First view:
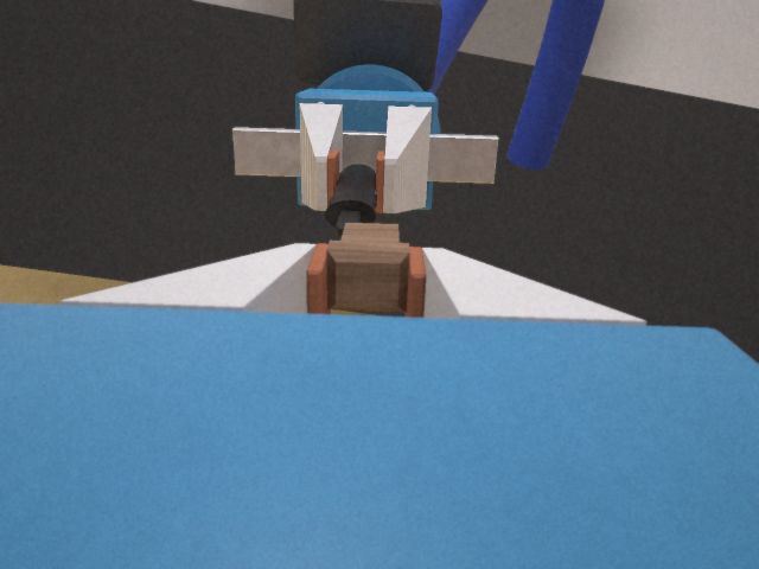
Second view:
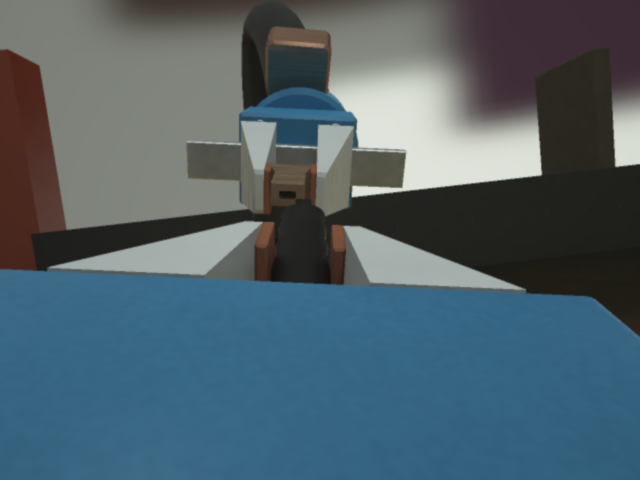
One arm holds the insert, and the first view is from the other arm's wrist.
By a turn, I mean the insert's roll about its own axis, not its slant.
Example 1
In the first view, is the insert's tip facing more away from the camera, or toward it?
Toward
